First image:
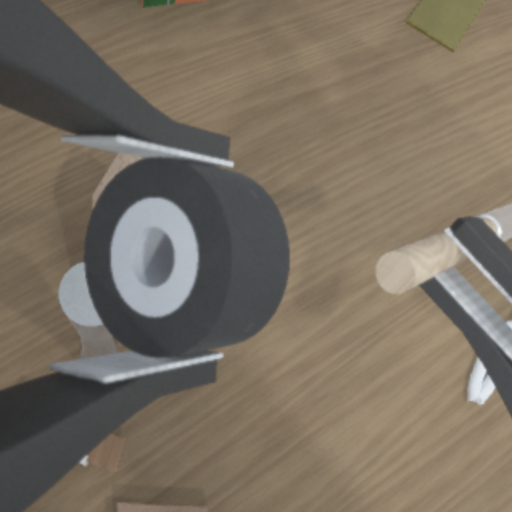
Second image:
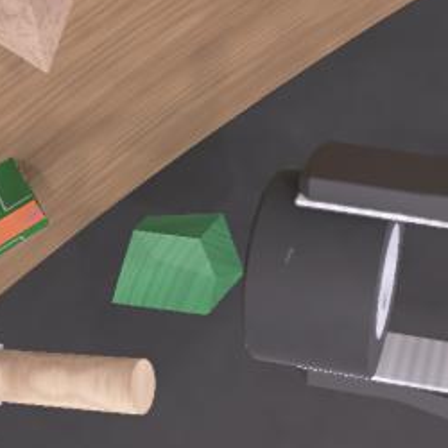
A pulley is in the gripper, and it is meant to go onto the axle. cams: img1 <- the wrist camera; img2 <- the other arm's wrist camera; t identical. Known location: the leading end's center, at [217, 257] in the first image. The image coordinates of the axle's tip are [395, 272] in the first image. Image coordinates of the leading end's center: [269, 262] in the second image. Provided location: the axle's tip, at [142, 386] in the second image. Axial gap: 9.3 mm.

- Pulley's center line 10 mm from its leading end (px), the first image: [186, 257]
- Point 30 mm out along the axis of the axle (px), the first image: [320, 307]
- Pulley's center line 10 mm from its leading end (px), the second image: [328, 271]
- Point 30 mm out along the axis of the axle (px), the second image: [353, 401]
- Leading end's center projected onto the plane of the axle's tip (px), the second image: [216, 260]
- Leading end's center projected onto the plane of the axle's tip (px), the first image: [244, 250]
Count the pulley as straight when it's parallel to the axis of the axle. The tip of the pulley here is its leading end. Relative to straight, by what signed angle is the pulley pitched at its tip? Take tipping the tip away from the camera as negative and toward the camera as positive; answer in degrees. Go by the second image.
+5°
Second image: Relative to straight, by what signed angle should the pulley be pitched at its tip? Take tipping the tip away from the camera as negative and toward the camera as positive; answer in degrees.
-5°
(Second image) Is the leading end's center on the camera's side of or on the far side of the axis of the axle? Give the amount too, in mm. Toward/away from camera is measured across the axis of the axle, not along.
25.4 mm to the far side
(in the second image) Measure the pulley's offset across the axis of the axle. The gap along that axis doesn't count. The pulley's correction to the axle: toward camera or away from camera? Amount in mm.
Toward camera, 25.4 mm.
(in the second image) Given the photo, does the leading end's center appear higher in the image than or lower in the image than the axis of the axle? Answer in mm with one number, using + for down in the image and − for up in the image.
-19.4
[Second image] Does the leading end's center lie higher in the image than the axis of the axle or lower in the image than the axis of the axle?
Higher
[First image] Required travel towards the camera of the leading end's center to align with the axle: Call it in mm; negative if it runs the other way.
29.3
